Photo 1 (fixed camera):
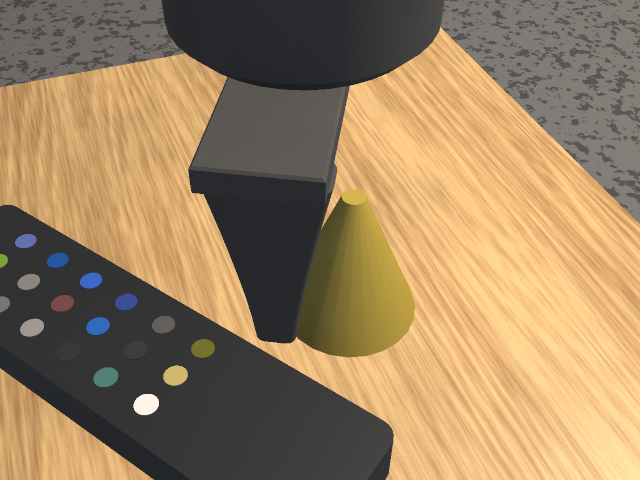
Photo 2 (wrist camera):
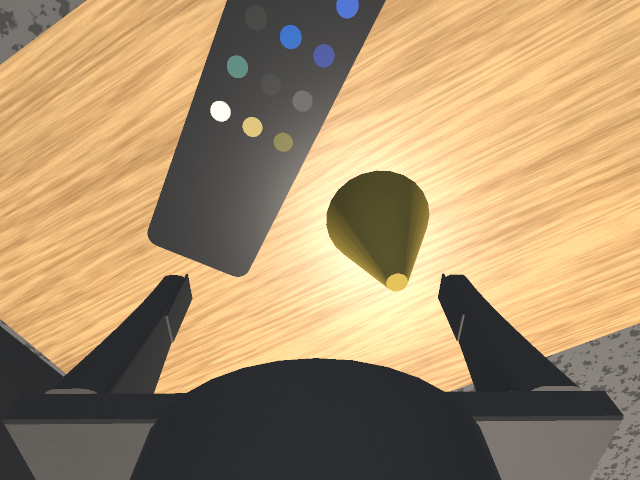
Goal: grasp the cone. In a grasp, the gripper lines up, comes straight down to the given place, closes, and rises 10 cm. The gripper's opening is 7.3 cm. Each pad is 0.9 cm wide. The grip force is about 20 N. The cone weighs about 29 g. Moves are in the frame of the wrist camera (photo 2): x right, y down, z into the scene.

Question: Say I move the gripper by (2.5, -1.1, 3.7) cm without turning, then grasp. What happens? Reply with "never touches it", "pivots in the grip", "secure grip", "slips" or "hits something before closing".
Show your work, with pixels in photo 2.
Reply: Open fingertips: (285, 246) and (474, 245)
Their height above the table: 2.8 cm
Way in: clear.
The fingers overlap it by 2.1 cm from their tips.
Width at the pads: 2.3 cm
Once gripped, the pads press on it about 20° from head-on.
Weight: about 29 g
Center of mass: (382, 235), 0.3 cm horizontally from the middle of where it's gripped
The pads can hold that.
Answer: secure grip

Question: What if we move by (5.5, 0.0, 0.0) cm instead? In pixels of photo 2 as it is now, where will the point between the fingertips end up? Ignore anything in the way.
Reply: (504, 286)

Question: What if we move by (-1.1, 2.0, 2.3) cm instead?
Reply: (285, 335)

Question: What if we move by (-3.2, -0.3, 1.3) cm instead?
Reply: (218, 272)
